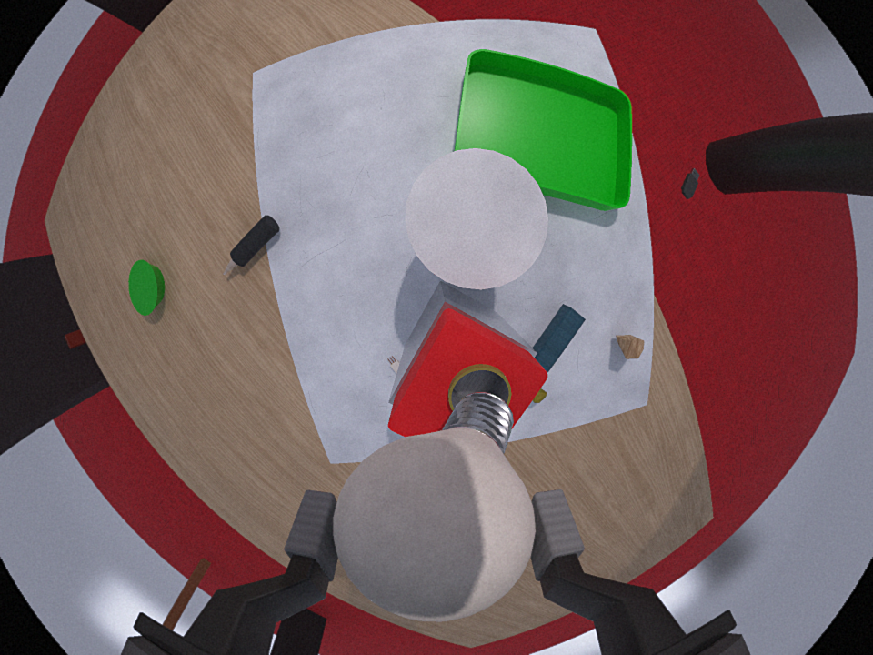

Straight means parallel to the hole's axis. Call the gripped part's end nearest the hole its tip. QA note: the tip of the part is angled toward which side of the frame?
Right
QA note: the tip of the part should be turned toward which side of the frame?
Left
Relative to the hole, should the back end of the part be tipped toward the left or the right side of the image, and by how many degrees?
Toward the right side, 22 degrees
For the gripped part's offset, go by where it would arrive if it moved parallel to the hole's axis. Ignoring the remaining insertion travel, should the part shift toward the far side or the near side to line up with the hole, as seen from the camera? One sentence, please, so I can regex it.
It should shift toward the near side.
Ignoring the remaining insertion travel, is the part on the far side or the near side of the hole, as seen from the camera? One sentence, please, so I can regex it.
It is on the far side.
